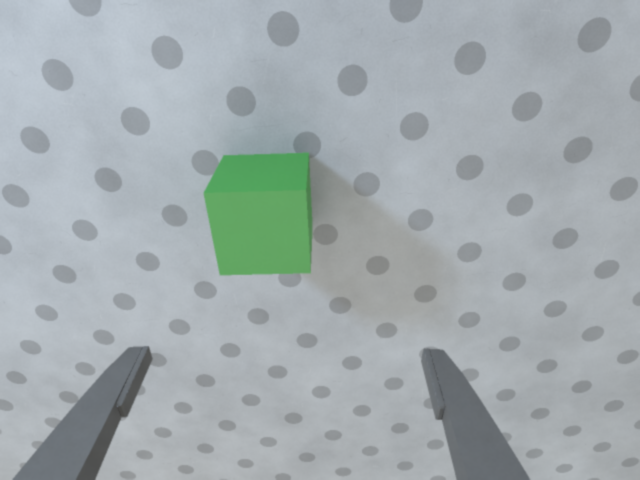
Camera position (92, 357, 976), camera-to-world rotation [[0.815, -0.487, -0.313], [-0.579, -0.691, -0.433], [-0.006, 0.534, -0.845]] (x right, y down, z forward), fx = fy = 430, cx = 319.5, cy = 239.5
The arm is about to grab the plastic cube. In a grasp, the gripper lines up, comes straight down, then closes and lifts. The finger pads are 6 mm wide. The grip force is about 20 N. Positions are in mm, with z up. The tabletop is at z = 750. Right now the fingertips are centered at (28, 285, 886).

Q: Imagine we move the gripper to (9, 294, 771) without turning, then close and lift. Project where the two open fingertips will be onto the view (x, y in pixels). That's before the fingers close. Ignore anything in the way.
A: (186, 192) and (338, 193)

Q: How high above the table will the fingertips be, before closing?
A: 21 mm

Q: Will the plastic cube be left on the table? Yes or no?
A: No
